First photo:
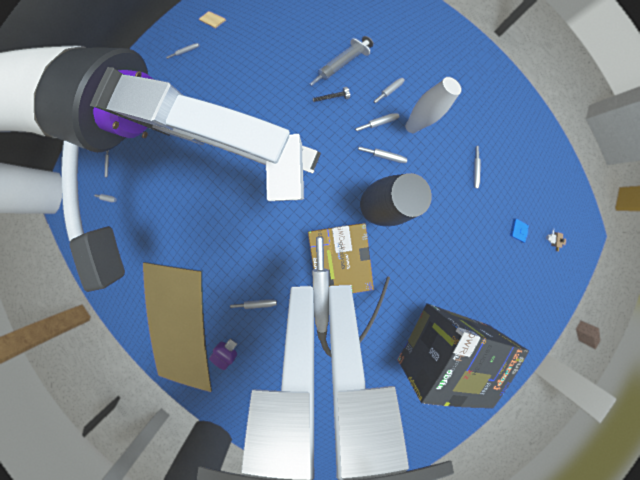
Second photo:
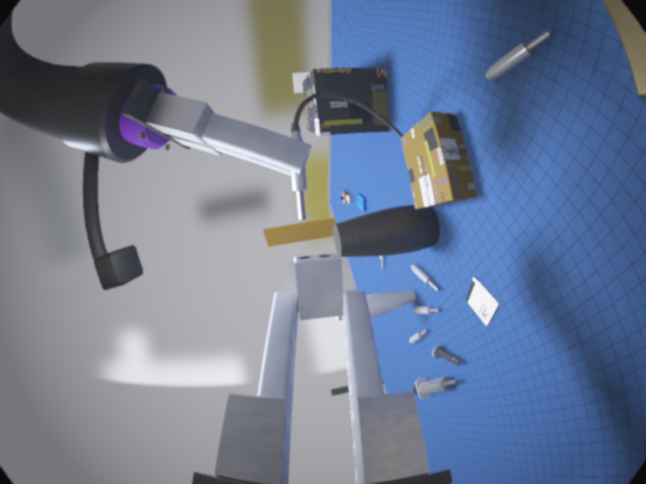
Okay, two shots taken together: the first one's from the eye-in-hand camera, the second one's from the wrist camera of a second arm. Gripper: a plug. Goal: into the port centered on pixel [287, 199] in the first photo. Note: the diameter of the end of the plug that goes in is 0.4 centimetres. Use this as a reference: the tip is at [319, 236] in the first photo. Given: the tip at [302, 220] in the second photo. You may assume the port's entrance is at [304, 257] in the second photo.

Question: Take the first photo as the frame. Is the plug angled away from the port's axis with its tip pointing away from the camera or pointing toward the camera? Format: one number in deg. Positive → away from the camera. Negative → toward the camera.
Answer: 1
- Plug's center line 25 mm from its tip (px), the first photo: [320, 282]
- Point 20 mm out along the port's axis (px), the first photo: [289, 238]
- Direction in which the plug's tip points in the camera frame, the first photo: [-0.03, -0.99, -0.15]
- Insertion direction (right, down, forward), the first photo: [-0.03, -0.98, -0.17]
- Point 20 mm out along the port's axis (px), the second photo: [302, 221]
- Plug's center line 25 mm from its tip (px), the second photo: [299, 178]
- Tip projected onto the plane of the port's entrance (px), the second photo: [304, 252]
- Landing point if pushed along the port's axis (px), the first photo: [318, 198]
